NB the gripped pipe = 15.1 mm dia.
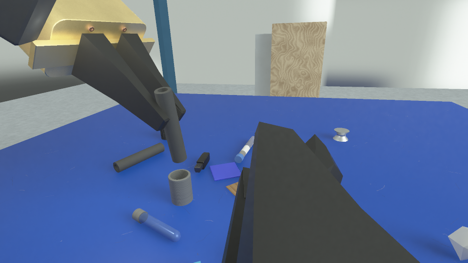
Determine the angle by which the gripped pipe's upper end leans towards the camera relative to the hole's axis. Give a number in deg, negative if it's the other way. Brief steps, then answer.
If it were straight, the gripped pipe would be seen about 63° from end-on
It's seen about 54° from end-on
Its upper end leans 63 - 54 = 9° closer to the camera, so its bottom points farther from the camera
So: +9

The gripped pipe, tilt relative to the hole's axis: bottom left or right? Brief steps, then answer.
Bottom at (179, 158)
50 mm back along its center line: (169, 115)
If it were straight, that would be at (173, 111)
The difference has a component of 5.2 px left
At about 1.11 px/mm, that's 5.2 / 1.11 = 4.7 mm
Its upper end leans asin(4.7 / 50) = 5° that way, so its bottom points right
So: Right
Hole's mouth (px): (179, 174)
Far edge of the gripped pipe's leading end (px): (178, 154)
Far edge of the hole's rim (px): (178, 170)
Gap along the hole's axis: 19.0 mm
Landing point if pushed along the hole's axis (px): (181, 174)
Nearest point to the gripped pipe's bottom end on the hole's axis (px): (177, 158)
